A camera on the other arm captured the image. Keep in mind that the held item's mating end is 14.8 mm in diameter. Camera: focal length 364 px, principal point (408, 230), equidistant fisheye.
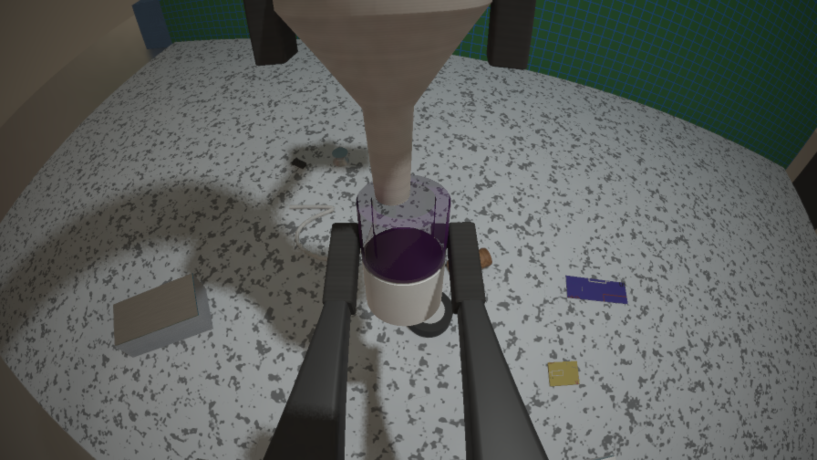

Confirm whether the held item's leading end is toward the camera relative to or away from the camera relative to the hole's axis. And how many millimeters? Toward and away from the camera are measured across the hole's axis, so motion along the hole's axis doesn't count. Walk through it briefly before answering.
Tip at (392, 194), hole at (403, 198)
Gap along the axis ≈ 0.8 mm
Pushed straight in, it lands at (392, 195)
Its miss has a component of 3.0 px away from the camera
Scale that way ≈ 1.69 px/mm
Offset = 3.0 / 1.69 = 1.8 mm
So: away, 1.8 mm

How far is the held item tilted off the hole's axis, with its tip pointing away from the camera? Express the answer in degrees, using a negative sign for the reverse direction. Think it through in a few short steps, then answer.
Tip at (392, 194)
50 mm back along its center line: (385, 49)
If it were straight, that would be at (389, 44)
The difference has a component of 3.6 px toward the camera
At about 0.7 px/mm, that's 3.6 / 0.7 = 5.1 mm
Its tail end leans asin(5.1 / 50) = 6° that way, so its tip points away from the camera
So: 6

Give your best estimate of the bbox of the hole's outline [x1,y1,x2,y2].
[370, 181, 436, 218]

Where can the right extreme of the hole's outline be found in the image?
(435, 198)

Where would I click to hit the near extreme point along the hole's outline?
(404, 218)

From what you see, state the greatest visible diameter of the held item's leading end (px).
35 px

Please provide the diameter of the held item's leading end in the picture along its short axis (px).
22 px

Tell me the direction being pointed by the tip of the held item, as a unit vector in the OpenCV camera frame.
[0.01, 0.70, 0.72]
